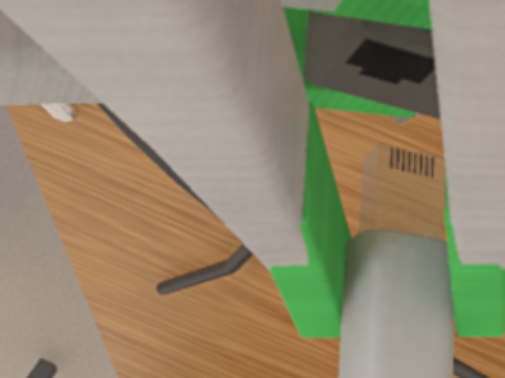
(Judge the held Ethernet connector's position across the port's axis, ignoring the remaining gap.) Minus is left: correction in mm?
-2 mm
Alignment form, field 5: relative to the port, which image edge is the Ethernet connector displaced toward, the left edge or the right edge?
Right edge
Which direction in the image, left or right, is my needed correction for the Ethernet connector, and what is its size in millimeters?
Left, 2 mm
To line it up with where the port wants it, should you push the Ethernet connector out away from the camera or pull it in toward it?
Push out
